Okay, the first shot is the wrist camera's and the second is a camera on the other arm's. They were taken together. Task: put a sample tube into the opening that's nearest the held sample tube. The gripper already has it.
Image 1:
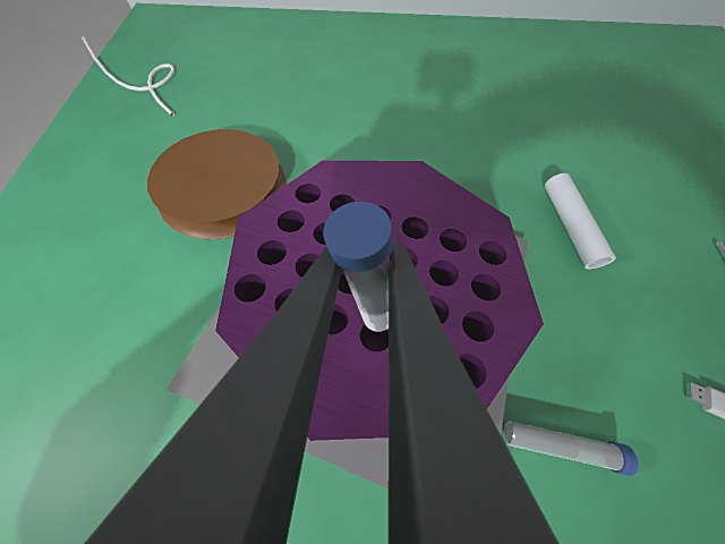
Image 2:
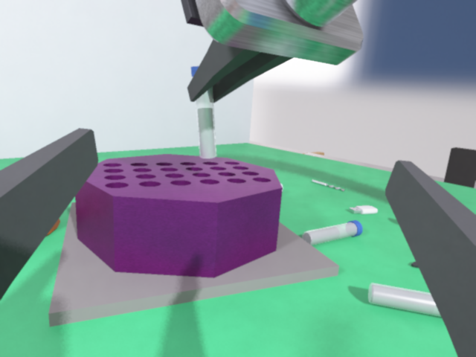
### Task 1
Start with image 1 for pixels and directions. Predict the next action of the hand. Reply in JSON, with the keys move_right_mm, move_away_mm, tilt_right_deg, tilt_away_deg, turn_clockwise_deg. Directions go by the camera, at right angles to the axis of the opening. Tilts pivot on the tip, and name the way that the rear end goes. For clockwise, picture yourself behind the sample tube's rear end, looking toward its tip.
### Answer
{"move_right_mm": 1.2, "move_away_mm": -2.9, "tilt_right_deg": 8, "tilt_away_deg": 4, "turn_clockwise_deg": 0}
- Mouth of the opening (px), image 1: [376, 335]
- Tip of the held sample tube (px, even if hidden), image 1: [378, 316]
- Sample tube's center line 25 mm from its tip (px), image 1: [374, 298]
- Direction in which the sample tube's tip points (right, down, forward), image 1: [0.12, 0.44, 0.89]
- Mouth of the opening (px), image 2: [209, 181]
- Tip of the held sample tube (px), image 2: [208, 156]
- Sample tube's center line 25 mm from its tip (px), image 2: [206, 129]
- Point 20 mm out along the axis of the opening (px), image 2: [210, 159]
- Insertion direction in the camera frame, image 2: [-0.07, 0.97, 0.24]
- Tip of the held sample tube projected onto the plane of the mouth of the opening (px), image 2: [207, 181]
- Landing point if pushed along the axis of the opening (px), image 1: [375, 330]
